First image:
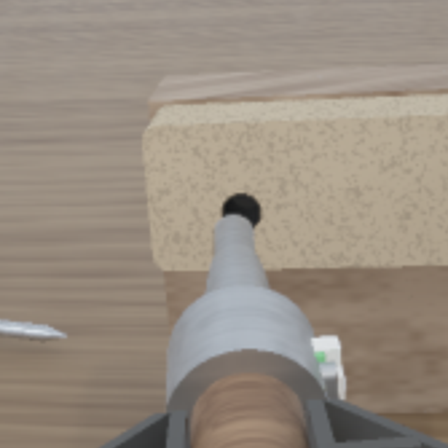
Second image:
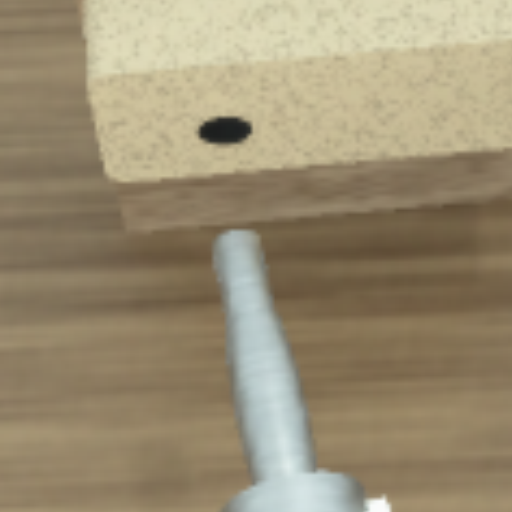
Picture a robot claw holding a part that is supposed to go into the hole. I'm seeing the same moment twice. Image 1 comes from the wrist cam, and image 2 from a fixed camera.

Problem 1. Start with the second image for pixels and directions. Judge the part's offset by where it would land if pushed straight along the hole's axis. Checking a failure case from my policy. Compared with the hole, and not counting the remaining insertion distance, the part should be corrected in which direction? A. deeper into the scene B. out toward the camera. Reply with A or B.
A
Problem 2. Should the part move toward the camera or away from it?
away
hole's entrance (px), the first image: (241, 212)
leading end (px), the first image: (233, 232)
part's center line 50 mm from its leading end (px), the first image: (247, 417)
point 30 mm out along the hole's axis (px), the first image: (221, 287)
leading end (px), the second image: (235, 241)
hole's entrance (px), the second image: (225, 130)
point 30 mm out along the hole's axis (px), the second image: (236, 340)
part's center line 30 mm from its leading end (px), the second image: (281, 459)
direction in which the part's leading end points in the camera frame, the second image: [-0.24, -0.82, 0.52]
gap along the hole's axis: 18.1 mm
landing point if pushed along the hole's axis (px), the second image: (228, 115)
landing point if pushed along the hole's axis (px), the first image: (244, 192)
